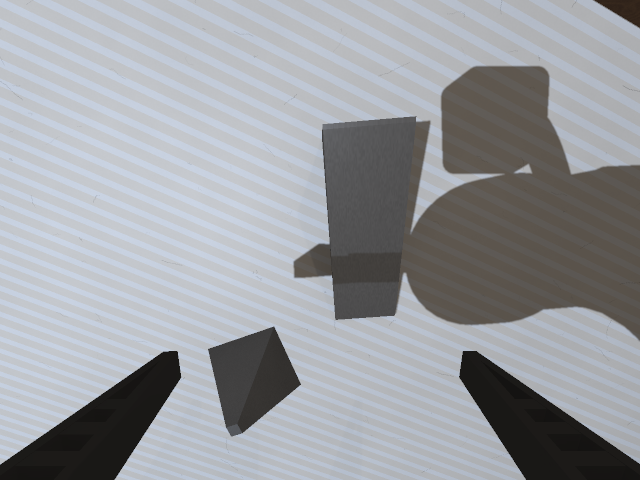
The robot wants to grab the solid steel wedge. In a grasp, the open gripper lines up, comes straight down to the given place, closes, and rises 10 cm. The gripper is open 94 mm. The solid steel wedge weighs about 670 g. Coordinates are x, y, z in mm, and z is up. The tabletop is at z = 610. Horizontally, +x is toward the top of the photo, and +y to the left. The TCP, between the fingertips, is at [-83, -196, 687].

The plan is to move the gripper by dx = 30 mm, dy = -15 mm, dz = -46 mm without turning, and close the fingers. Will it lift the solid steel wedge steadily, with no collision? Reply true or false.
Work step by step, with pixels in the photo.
Open fingertips: [252, 242] and [451, 242]
Their height above the table: 31 mm
Way in: clear.
Between the pads: nothing. They close 6 mm short of it.
Answer: false

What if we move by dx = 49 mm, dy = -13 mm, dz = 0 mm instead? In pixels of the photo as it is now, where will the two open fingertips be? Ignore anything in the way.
[205, 219] and [527, 219]

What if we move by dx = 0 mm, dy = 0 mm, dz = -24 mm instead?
[208, 325] and [431, 325]

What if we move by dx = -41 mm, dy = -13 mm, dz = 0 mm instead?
[229, 459] and [483, 459]

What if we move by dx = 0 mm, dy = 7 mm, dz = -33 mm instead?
[200, 314] and [408, 314]

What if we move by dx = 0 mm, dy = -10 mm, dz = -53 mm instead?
[249, 295] and [429, 295]

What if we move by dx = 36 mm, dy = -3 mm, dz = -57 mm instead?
[232, 226] and [419, 226]

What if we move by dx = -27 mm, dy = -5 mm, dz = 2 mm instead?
[200, 434] and [469, 434]
